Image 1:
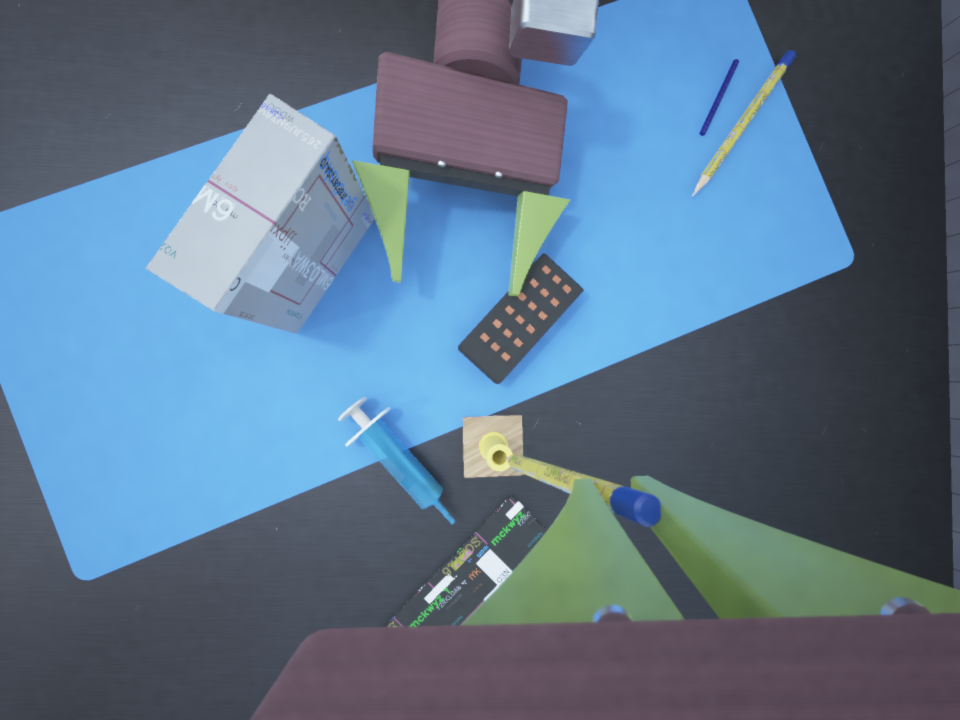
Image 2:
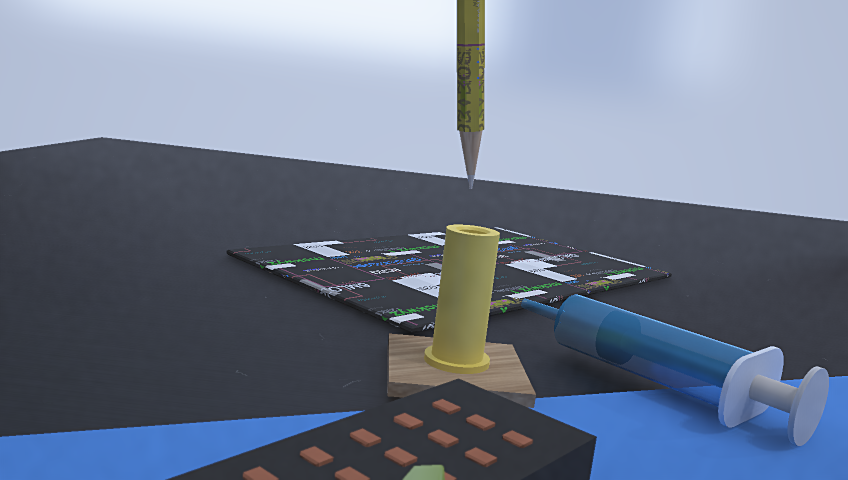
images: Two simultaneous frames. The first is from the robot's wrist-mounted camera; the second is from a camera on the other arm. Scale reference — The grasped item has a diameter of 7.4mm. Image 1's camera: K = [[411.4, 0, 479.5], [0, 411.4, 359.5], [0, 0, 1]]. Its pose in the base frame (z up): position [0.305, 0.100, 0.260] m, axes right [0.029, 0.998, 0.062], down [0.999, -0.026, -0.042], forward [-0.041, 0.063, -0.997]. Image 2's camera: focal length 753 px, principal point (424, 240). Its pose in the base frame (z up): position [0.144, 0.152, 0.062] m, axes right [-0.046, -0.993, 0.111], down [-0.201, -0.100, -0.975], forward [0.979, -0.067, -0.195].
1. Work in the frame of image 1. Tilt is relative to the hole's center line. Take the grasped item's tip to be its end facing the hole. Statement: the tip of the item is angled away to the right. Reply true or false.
false

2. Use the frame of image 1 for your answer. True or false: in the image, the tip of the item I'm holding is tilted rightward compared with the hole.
False

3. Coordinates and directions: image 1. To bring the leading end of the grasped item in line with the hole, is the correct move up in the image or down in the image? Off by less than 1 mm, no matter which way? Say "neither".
Down

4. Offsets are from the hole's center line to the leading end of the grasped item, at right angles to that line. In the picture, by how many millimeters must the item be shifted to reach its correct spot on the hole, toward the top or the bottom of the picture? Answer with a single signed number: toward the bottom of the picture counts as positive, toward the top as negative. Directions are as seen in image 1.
+2 mm

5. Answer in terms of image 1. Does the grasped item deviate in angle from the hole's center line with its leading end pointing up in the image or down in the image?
Down

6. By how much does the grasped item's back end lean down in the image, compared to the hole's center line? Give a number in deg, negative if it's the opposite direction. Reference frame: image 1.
-6
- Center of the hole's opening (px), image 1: (499, 457)
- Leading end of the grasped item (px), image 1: (506, 458)
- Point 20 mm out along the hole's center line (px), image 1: (503, 465)
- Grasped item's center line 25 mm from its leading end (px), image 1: (519, 463)
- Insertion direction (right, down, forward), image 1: [-0.06, 0.04, 1.00]
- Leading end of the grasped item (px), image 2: (470, 188)
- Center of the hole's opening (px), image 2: (473, 230)
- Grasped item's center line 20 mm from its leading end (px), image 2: (470, 115)
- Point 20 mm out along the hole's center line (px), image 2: (482, 159)
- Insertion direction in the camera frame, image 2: [-0.11, 0.97, 0.19]
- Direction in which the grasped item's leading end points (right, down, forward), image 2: [0.02, 0.96, 0.29]
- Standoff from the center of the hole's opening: 12 mm
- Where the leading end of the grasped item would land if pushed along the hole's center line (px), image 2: (465, 230)
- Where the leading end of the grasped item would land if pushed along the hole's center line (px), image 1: (503, 454)

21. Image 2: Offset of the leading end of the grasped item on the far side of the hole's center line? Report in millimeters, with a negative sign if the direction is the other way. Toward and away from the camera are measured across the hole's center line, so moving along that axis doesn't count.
-2

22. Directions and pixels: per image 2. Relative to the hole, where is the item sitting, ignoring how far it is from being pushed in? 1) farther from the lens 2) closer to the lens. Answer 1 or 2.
2
